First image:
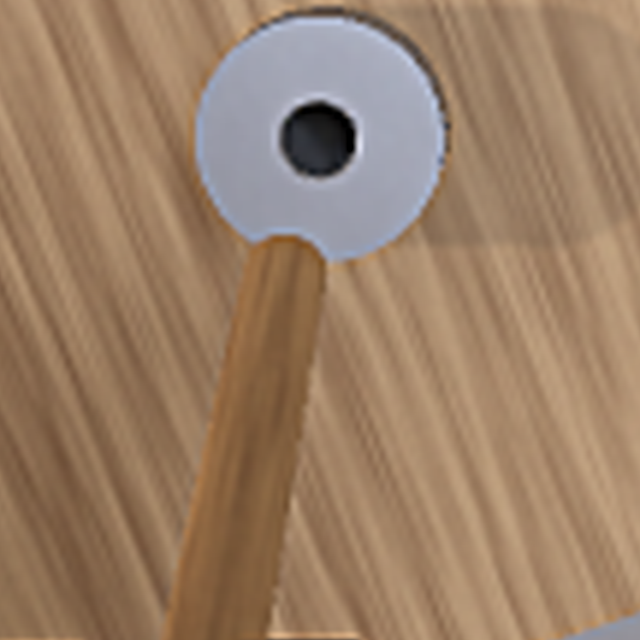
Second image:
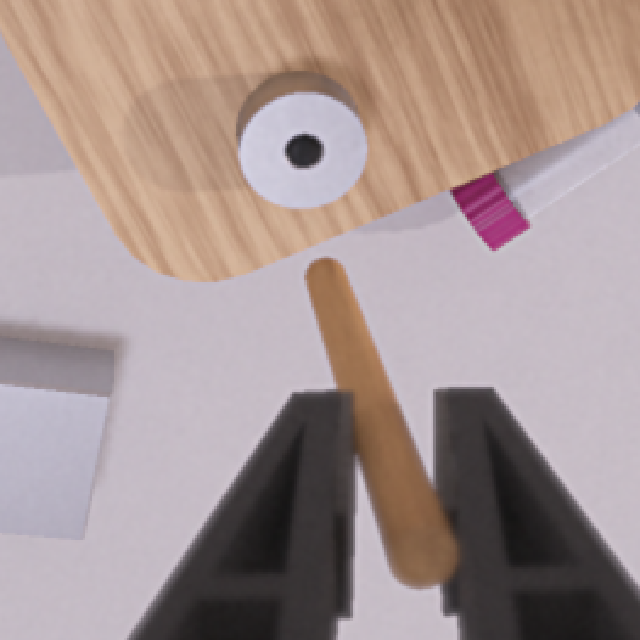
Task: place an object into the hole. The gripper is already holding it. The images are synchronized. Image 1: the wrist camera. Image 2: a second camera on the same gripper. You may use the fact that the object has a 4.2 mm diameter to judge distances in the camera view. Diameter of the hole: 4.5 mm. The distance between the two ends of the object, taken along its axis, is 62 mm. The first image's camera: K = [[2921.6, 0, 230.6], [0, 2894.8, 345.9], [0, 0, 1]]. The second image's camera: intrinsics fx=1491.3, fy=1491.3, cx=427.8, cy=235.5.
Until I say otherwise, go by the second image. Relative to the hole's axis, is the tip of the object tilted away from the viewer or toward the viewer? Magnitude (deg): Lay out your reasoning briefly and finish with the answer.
If it were straight, the object would be seen about 31° from end-on
It's seen about 16° from end-on
Its rear end leans 31 - 16 = 15° toward the viewer, so its tip points away from the viewer
Final answer: Away, 15 degrees

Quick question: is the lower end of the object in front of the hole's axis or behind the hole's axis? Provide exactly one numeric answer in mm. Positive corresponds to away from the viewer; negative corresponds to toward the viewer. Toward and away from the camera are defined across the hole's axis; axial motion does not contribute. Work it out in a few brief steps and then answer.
Tip at [325, 277], hole at [303, 152]
Gap along the axis ≈ 33.3 mm
Pushed straight in, it lands at [294, 136]
Its miss has a component of 17.4 px toward the viewer
Scale that way ≈ 7.64 px/mm
Offset = 17.4 / 7.64 = 2.3 mm
Final answer: -2.3
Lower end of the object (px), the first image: [285, 271]
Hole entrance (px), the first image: [318, 140]
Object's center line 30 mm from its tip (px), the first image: [225, 582]
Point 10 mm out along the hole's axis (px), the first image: [304, 163]
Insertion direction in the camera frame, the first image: [0.11, -0.20, 0.97]
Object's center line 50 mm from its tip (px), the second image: [394, 474]
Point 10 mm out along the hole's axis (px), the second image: [312, 189]
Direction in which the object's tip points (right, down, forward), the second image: [-0.16, -0.24, 0.96]
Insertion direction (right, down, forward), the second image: [-0.17, -0.48, 0.86]
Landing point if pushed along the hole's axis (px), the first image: [335, 175]

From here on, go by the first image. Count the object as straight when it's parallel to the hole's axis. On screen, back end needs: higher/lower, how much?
Higher, 15°

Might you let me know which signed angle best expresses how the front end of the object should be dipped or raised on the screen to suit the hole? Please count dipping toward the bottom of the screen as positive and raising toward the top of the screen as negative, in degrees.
+15°
